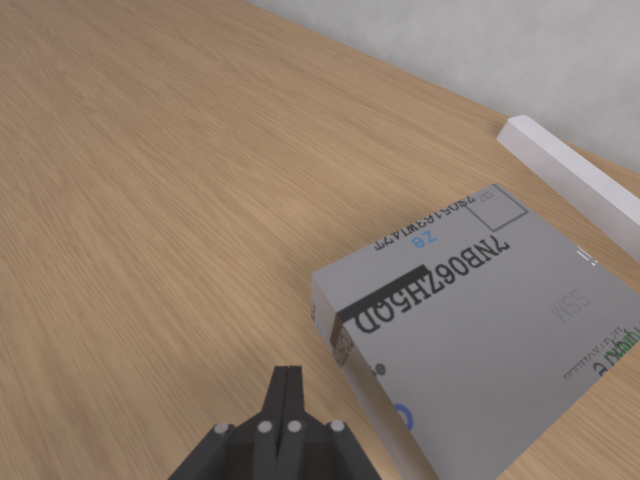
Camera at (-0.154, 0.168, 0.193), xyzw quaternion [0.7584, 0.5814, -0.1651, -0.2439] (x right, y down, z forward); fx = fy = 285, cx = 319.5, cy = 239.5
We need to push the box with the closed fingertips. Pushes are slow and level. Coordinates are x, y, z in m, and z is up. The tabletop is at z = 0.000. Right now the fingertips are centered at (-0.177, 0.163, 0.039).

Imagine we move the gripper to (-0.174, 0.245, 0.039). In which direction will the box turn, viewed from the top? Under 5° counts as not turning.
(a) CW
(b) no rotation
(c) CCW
c
